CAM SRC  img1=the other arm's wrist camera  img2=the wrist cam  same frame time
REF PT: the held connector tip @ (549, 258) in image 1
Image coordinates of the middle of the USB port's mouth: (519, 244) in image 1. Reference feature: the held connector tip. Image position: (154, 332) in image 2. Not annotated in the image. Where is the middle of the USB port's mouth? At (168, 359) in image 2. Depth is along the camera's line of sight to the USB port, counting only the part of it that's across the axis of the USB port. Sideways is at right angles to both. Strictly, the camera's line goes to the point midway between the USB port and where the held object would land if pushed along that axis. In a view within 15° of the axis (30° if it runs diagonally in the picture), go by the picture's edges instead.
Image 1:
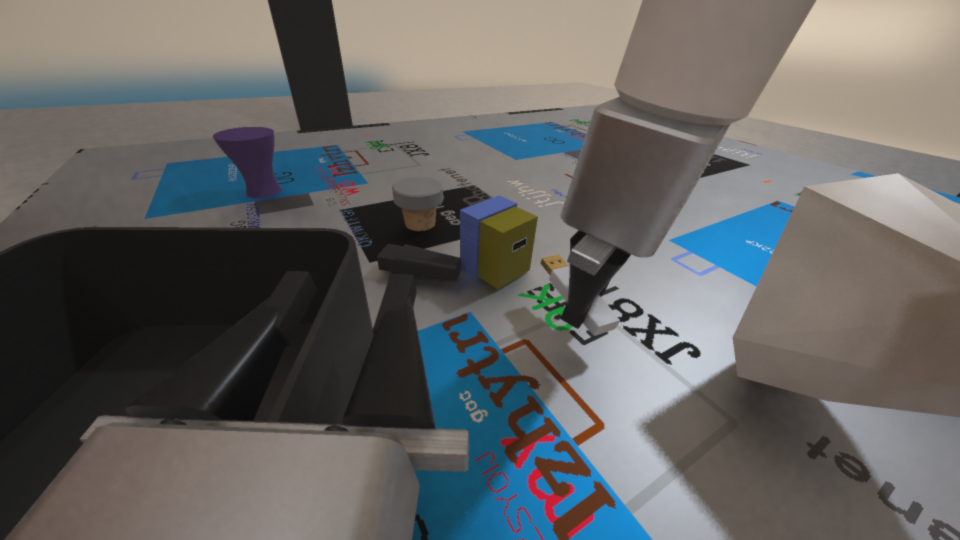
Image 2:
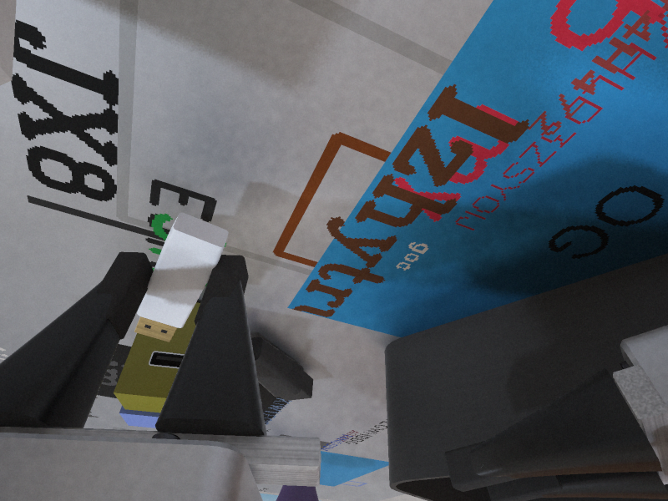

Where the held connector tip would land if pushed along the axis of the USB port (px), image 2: (163, 358)
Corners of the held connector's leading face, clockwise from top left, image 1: (541, 257), (559, 254), (557, 259), (540, 263)
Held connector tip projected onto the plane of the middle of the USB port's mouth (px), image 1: (521, 244)
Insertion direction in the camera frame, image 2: [-0.17, 0.62, 0.76]
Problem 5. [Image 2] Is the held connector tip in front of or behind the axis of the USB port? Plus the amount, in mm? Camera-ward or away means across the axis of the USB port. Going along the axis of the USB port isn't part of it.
1 mm behind
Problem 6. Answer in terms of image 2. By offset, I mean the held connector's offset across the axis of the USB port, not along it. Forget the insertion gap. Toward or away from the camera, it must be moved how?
Toward the camera
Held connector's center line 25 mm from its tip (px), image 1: (573, 288)
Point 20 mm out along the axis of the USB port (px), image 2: (160, 335)
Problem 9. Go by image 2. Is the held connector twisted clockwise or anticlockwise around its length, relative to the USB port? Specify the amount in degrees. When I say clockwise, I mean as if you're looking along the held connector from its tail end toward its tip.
0°
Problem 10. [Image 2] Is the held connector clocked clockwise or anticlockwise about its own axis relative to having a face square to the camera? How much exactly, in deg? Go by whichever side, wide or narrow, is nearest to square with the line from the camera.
3° anticlockwise
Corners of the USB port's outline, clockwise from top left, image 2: (153, 352), (186, 355), (183, 367), (149, 364)
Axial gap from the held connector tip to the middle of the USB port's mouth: 22 mm
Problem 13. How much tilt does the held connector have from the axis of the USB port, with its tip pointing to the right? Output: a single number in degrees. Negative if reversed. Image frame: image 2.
-21
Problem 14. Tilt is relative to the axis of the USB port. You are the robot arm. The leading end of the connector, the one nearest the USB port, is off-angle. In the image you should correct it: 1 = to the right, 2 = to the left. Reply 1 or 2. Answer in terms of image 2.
1
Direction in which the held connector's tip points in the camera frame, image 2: [-0.50, 0.63, 0.59]
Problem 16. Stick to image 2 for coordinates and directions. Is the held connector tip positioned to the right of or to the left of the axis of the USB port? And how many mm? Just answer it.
1 mm left
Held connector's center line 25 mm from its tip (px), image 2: (173, 290)
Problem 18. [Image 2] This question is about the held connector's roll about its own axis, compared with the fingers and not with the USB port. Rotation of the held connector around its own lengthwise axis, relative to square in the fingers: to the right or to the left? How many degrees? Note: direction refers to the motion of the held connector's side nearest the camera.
2° right
